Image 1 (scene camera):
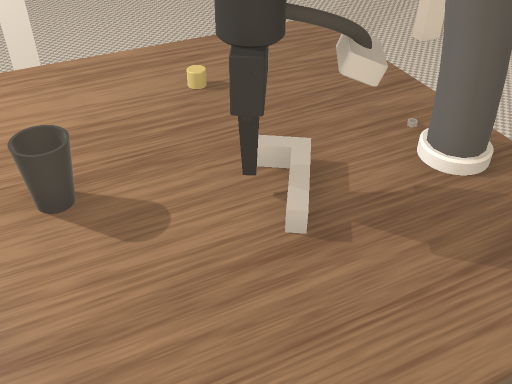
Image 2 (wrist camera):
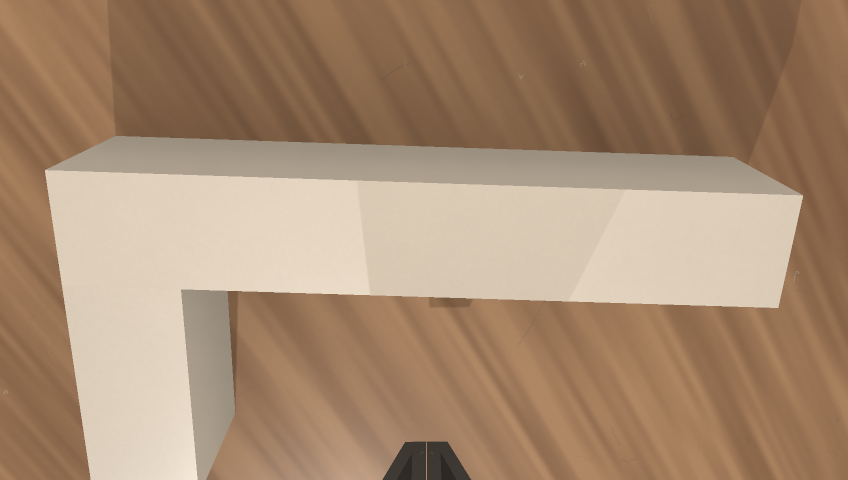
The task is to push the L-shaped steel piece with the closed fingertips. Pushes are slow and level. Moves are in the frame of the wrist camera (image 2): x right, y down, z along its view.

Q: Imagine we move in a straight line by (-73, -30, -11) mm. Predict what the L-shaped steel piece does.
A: It slides, and turns clockwise by about 15° (seen from above).
